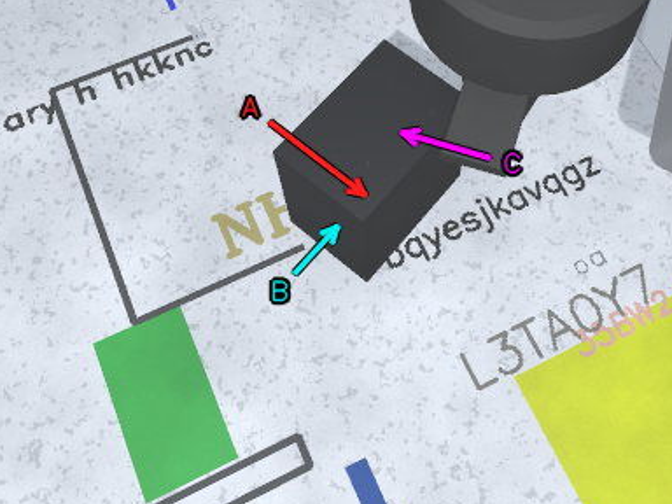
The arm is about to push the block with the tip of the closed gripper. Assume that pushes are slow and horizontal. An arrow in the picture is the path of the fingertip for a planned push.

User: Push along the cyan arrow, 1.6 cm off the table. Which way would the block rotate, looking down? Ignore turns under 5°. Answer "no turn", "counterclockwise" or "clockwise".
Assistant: no turn
